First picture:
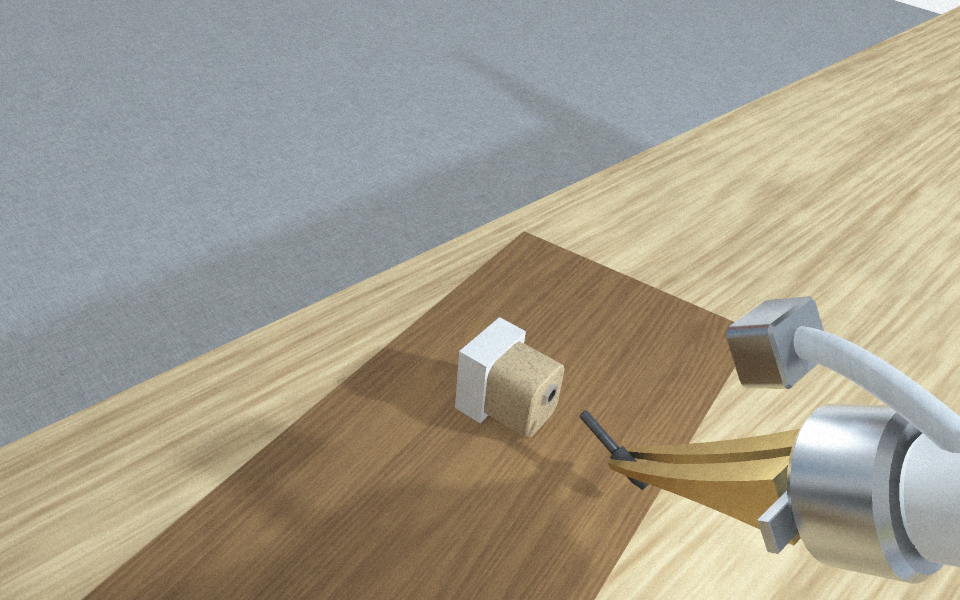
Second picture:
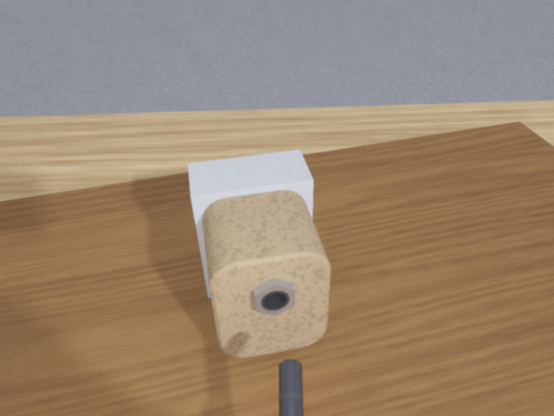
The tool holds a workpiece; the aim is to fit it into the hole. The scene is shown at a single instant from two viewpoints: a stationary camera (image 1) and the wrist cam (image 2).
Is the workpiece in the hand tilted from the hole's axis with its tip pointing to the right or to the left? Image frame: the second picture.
right
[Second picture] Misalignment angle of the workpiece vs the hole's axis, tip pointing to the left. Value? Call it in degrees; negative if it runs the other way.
-13
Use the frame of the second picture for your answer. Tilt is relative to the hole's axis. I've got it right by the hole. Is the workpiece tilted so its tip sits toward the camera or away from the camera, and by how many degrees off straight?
Tip toward the camera, 15°
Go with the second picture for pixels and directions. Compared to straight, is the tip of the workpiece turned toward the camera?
Yes
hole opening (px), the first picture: [551, 395]
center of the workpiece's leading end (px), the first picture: [582, 412]
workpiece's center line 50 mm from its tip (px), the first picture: [639, 478]
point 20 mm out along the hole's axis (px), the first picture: [579, 411]
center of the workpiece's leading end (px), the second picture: [290, 361]
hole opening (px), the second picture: [275, 300]
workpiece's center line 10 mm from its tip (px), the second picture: [291, 400]
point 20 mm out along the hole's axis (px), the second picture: [288, 355]
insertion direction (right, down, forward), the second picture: [-0.19, -0.60, 0.77]
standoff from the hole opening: 22 mm
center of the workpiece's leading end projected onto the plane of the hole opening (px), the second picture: [275, 300]
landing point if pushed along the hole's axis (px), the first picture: [551, 395]
